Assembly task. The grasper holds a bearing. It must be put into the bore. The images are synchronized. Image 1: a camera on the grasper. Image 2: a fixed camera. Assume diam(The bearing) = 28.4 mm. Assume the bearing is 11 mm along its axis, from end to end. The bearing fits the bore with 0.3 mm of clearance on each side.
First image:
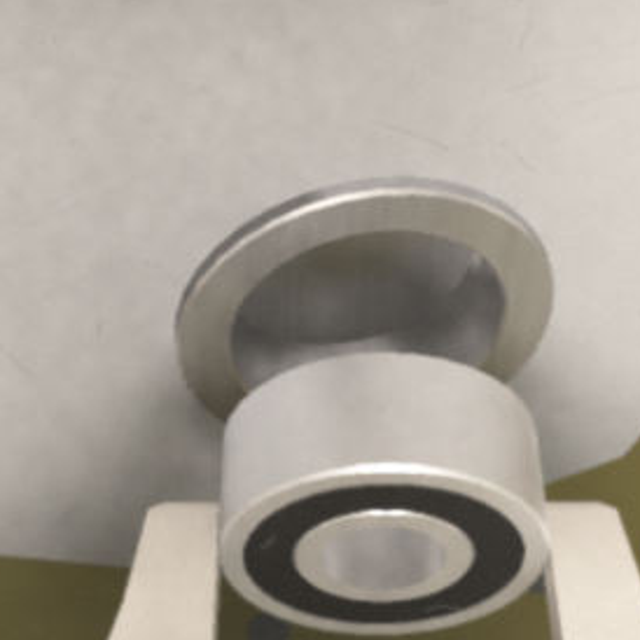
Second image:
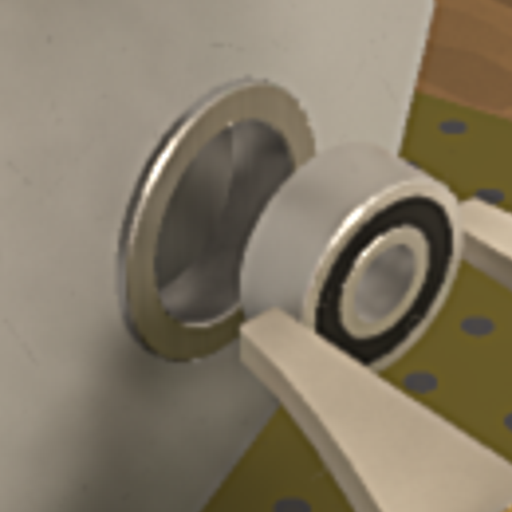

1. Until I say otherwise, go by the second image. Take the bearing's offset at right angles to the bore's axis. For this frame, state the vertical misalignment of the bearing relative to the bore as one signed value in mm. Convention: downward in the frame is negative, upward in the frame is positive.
+3 mm
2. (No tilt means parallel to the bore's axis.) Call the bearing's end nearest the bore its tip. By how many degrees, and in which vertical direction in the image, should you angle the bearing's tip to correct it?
9° down
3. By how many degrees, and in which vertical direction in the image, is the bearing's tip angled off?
9° up
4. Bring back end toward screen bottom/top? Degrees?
Toward screen top, 9°
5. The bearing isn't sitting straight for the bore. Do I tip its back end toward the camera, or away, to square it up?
Away
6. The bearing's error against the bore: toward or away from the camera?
Toward
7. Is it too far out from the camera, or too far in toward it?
Too far in toward the camera, 6 mm.
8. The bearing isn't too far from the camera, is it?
No, it isn't.
